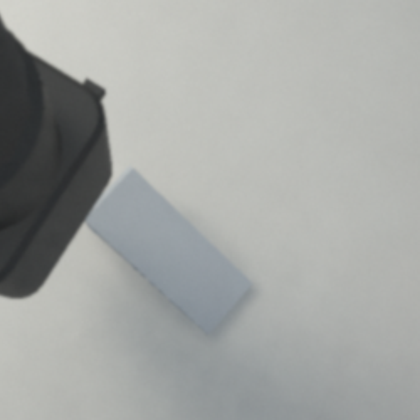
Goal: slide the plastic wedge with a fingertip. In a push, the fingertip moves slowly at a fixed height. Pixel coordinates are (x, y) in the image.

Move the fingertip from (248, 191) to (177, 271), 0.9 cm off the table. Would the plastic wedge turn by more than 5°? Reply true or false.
true
